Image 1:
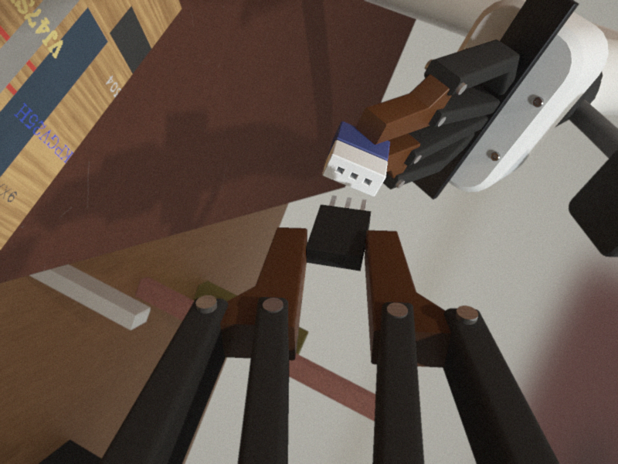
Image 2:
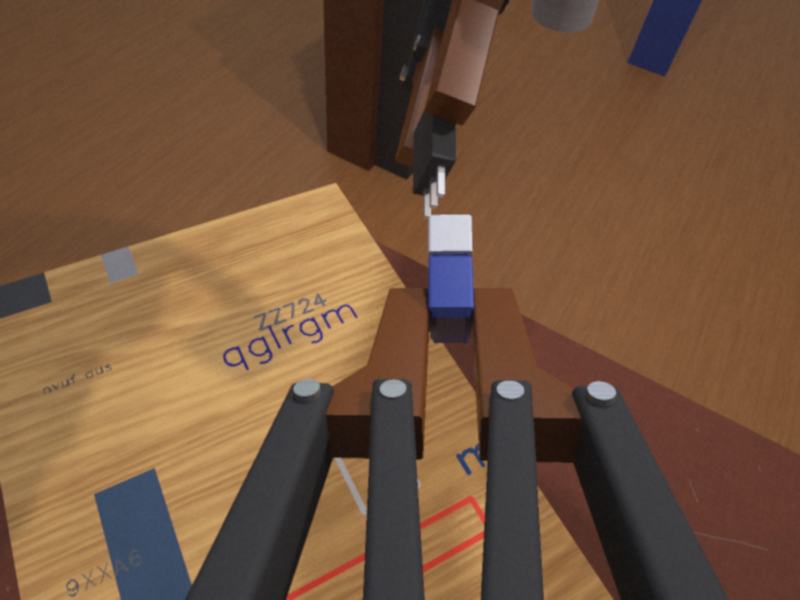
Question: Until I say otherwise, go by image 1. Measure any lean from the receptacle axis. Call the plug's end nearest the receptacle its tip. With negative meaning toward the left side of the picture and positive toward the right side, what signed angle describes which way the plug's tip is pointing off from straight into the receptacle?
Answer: +2°

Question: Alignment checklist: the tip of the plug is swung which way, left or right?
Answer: right

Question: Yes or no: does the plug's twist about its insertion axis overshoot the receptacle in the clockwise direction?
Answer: No

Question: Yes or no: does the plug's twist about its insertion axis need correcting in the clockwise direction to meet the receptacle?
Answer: Yes

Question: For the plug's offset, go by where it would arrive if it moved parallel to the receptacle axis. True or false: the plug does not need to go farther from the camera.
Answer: True

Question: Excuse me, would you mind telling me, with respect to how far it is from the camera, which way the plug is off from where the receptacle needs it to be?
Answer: Too far from the camera
